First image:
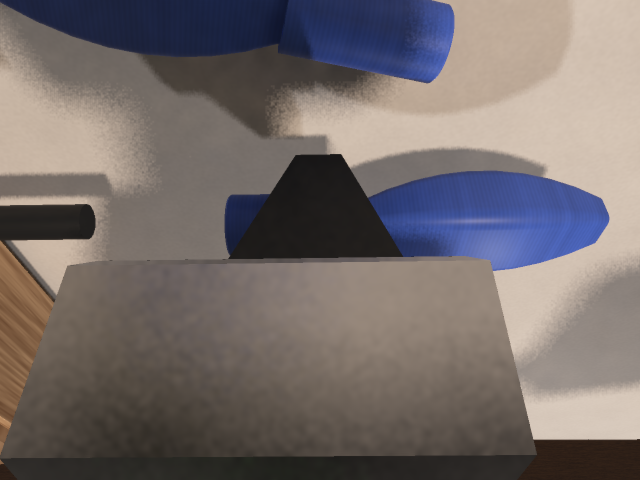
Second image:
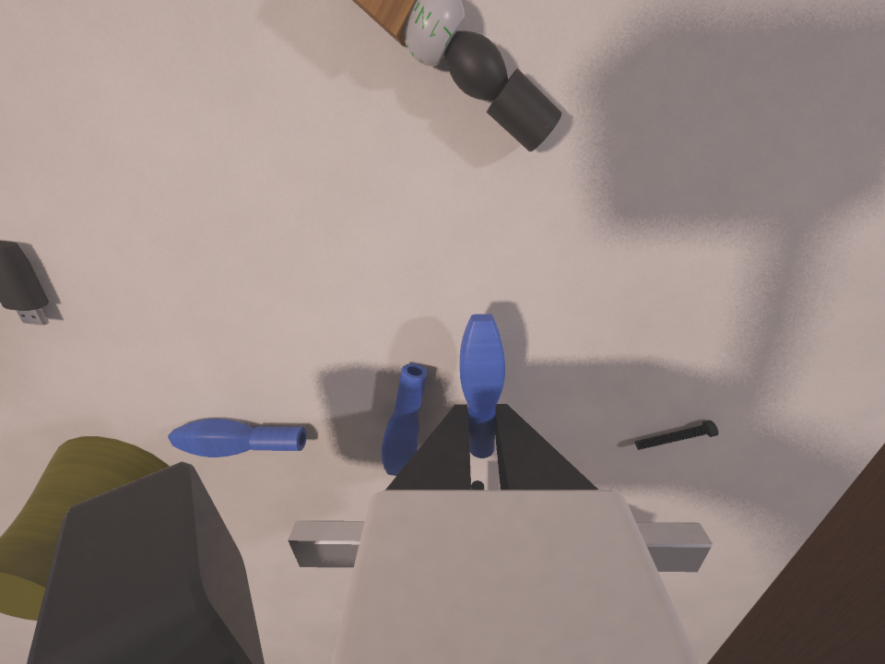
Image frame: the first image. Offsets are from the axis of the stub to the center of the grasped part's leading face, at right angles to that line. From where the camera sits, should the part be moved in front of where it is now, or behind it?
in front
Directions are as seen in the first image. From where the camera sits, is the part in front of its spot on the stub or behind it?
behind
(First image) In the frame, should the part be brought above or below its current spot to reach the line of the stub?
Above
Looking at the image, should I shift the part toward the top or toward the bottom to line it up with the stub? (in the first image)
Shift it toward the top of the image.
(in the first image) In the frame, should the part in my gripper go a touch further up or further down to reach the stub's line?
up
